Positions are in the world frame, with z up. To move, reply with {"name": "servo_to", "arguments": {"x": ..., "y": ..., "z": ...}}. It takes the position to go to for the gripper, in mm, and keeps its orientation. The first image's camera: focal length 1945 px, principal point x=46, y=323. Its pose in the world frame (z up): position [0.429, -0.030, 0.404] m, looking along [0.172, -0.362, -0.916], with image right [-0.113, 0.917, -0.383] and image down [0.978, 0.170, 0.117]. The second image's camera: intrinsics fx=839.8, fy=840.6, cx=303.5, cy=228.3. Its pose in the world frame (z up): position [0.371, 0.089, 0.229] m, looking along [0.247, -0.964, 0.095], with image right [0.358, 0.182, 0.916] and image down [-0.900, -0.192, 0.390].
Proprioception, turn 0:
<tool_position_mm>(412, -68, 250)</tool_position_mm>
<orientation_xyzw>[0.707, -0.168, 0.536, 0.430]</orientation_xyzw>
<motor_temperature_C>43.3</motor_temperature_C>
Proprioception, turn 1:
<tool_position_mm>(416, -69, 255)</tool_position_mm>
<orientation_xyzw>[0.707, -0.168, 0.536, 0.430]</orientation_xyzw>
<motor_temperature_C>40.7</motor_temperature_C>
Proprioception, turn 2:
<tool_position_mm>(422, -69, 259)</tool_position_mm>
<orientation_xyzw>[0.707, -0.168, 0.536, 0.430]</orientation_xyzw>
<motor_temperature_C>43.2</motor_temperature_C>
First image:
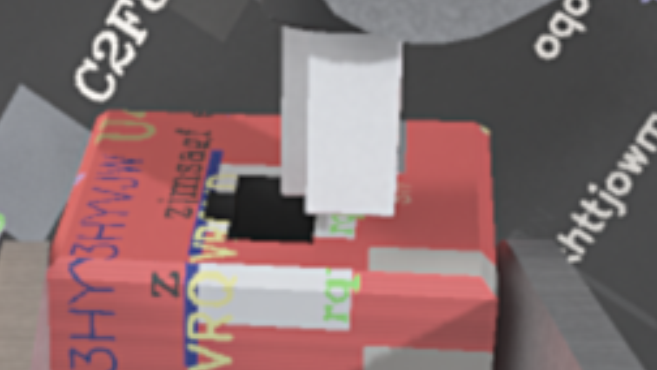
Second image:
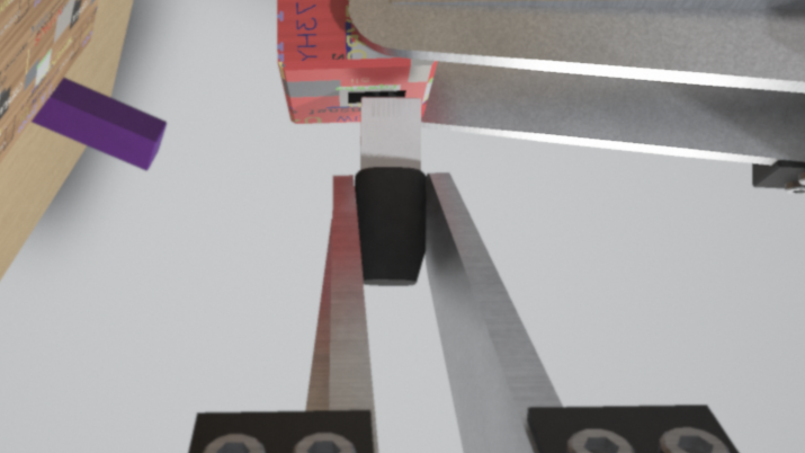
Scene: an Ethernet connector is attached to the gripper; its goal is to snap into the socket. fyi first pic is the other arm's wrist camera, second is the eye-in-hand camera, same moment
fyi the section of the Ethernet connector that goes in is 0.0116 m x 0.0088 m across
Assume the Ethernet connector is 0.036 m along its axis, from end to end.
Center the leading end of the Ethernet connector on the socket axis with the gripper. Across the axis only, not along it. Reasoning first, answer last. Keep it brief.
Now at (422, -69, 259)
Move by (0, -7, -1)
x: 422 + 0 = 422
y: -69 - 7 = -76
z: 259 - 1 = 258
Final answer: {"name": "servo_to", "arguments": {"x": 422, "y": -76, "z": 258}}
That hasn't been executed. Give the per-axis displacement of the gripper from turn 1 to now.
(6, 0, 4)
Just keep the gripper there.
{"name": "servo_to", "arguments": {"x": 422, "y": -69, "z": 259}}
